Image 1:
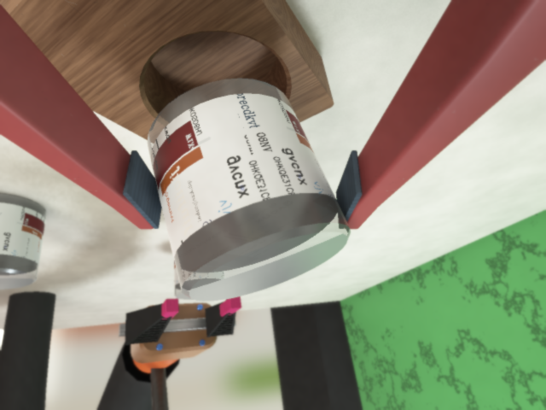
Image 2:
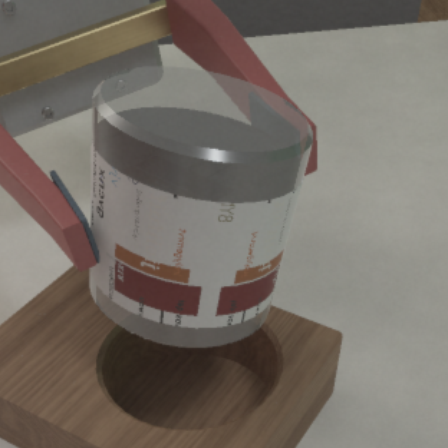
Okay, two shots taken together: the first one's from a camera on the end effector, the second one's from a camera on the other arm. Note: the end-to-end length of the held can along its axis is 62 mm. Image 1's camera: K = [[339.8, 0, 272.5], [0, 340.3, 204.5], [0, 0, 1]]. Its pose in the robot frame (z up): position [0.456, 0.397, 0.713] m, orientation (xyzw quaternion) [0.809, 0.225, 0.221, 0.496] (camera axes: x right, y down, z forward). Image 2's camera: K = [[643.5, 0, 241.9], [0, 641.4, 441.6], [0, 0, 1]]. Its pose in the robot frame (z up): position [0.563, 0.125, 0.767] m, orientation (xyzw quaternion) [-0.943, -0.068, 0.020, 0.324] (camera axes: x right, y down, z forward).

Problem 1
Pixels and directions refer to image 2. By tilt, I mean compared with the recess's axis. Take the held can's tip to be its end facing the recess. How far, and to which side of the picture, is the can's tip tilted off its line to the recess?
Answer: 11° to the left
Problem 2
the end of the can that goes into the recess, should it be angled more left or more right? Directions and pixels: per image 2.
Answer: right
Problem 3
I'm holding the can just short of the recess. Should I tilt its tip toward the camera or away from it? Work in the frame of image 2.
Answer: Away from the camera.
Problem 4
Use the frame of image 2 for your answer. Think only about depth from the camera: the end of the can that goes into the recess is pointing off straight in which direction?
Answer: Toward the camera
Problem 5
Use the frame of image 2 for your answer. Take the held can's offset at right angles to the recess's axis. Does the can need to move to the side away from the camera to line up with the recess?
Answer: No
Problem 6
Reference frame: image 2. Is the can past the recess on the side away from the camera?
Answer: Yes
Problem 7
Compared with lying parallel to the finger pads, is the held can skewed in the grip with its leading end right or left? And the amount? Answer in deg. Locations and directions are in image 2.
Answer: 19 degrees left
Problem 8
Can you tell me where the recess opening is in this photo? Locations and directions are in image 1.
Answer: [218, 96]
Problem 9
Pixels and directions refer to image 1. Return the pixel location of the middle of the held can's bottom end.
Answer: [222, 132]
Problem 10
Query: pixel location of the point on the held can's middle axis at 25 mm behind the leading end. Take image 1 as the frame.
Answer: [240, 182]
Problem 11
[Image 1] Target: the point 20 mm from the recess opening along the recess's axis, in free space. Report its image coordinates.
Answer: [221, 130]
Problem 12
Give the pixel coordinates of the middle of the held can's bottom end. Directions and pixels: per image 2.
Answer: [181, 294]
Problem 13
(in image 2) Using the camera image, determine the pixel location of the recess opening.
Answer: [190, 358]
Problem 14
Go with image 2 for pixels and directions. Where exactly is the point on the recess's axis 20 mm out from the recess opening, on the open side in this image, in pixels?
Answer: [186, 317]
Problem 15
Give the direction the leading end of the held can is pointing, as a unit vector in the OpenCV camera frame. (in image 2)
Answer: [-0.18, 0.68, 0.71]
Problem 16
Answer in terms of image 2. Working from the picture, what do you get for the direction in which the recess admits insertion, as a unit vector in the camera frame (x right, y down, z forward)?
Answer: [-0.01, 0.61, 0.79]
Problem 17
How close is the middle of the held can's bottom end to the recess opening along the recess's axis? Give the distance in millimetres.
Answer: 25.4 mm
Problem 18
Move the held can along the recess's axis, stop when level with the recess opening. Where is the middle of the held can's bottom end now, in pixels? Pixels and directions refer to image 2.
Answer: [185, 348]
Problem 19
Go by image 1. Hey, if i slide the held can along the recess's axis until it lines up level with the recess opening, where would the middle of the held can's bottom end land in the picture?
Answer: [218, 87]
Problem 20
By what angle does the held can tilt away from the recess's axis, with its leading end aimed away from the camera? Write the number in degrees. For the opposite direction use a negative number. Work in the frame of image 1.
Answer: 1
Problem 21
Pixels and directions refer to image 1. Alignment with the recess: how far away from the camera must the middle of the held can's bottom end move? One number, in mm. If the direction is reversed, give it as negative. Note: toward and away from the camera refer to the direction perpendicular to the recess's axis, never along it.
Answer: 5.6
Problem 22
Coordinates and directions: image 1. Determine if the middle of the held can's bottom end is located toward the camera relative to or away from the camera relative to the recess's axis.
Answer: Toward
